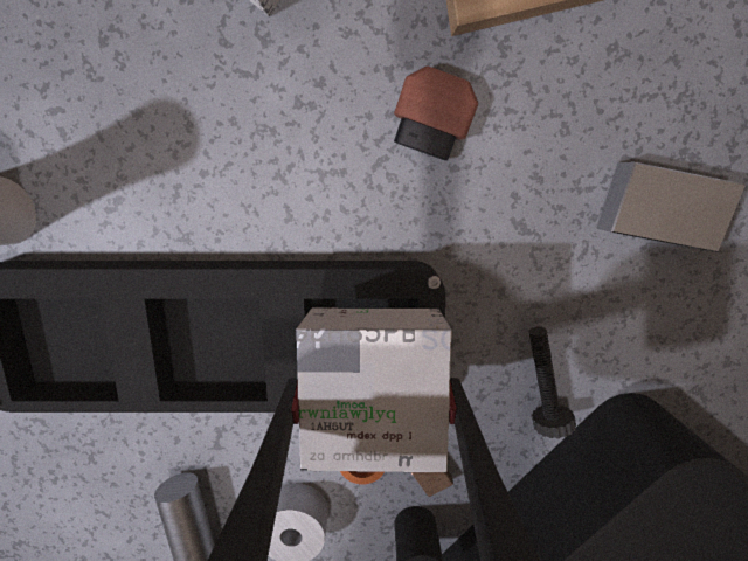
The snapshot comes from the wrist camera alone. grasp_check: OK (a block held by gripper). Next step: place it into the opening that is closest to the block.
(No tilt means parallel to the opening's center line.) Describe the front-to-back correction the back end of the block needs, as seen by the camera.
Leaning away from the camera
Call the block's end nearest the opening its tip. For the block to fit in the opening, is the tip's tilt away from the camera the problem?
Yes
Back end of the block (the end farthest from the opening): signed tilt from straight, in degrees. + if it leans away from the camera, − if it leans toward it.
-6°
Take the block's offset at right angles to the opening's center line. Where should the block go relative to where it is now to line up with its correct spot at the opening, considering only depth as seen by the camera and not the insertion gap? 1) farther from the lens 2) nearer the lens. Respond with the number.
1
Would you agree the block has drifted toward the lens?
Yes
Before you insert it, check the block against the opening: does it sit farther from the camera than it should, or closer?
Closer
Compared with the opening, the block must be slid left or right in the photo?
Left
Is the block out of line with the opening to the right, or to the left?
right
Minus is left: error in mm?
6 mm
